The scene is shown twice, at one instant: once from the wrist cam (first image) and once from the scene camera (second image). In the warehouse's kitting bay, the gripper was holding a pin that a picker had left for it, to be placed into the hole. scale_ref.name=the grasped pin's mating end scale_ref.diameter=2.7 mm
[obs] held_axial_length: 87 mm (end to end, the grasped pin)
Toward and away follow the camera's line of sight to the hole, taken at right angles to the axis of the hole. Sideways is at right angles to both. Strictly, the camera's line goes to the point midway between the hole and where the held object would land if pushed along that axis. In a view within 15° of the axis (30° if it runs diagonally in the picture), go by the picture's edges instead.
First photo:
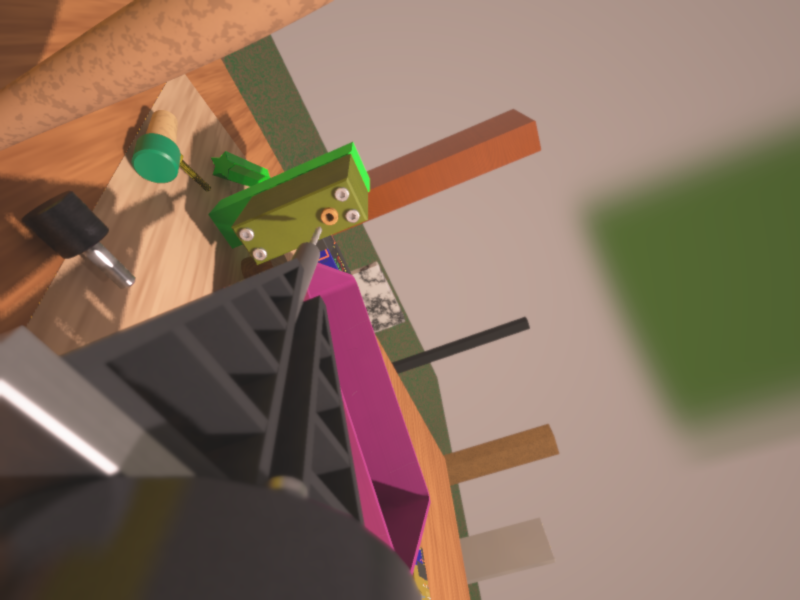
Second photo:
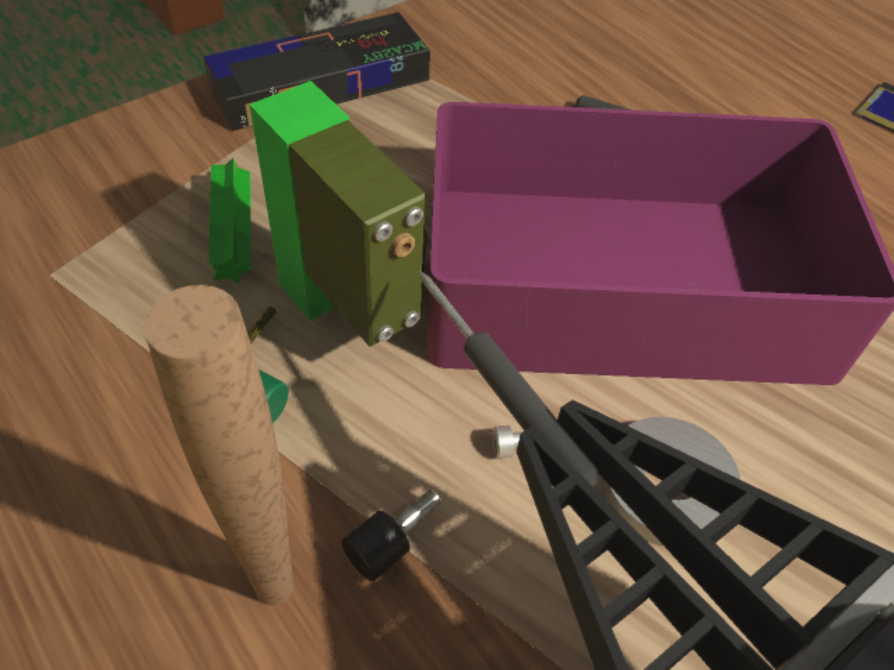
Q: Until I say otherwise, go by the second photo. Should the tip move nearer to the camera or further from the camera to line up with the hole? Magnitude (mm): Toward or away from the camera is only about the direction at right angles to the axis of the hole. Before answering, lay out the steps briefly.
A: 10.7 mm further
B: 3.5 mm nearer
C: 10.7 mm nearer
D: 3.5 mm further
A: The second photo: tip at [419, 271], hole at [405, 248]
The first photo: tip at [319, 227], hole at [329, 217]
Let g be the gap along the axis, d the offset away from the second photo's camera, and s the offset to the right in the second photo
s ≈ -2.0 mm
In the second photo it looks 8.2 mm out along the axis: 0.83 g + 0.56 d = 8.2
In the first photo it looks 5.1 mm out along the axis: 0.38 g + 0.85 d + 0.36 s = 5.1
Solving: g = 7.5 mm, d = 3.5 mm
=> B
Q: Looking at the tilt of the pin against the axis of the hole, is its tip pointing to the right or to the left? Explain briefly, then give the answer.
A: Tip at [419, 271]
50 mm back along its center line: [508, 384]
If it were straight, that would be at [522, 377]
The difference has a component of 14.8 px to the left
At about 3.52 px/mm, that's 14.8 / 3.52 = 4.2 mm
Its tail end leans asin(4.2 / 50) = 5° that way, so its tip points to the right
=> right
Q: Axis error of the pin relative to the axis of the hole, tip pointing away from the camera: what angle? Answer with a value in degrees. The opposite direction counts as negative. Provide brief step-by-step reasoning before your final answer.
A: Tip at [419, 271]
50 mm back along its center line: [508, 384]
If it were straight, that would be at [522, 377]
The difference has a component of 3.9 px nearer to the camera
At about 1.34 px/mm, that's 3.9 / 1.34 = 2.9 mm
Its tail end leans asin(2.9 / 50) = 3° that way, so its tip points further from the camera
=> +3
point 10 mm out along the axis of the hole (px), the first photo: [327, 225]
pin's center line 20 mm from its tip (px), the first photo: [313, 241]
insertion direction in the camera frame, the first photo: [-0.06, -0.55, 0.84]
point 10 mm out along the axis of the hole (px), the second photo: [424, 267]
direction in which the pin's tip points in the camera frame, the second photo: [-0.52, -0.68, 0.52]
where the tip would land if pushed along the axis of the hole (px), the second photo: [405, 256]
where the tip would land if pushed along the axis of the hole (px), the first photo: [321, 220]
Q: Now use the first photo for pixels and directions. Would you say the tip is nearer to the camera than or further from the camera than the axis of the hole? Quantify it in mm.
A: 2.5 mm further
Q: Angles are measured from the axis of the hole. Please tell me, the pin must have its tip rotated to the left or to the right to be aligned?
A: To the left.
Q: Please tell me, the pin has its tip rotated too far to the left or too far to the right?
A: Too far to the right.
